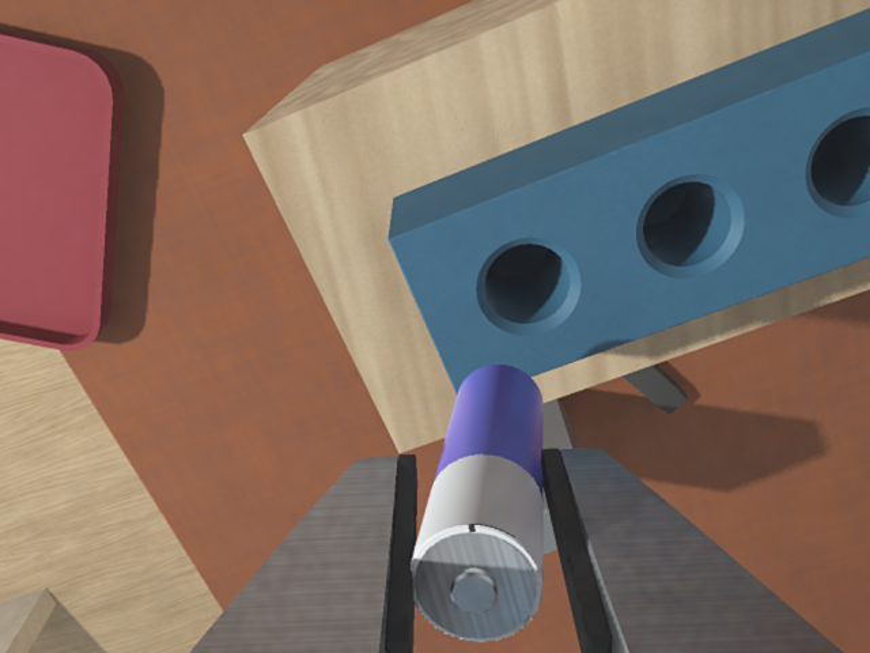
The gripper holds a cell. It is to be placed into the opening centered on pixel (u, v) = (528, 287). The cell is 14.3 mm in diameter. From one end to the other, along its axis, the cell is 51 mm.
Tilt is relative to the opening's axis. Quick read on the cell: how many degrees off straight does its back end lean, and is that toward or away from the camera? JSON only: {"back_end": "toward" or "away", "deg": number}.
{"back_end": "toward", "deg": 9}

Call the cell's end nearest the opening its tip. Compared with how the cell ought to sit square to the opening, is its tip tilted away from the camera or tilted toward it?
Away from the camera

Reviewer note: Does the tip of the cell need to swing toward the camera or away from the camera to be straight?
The tip needs to swing 9° toward the camera.

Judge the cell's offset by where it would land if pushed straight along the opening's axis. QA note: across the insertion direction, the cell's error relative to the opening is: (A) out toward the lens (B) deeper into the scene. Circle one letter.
B

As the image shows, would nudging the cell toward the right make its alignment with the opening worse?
No

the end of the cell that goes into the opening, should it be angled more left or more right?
left
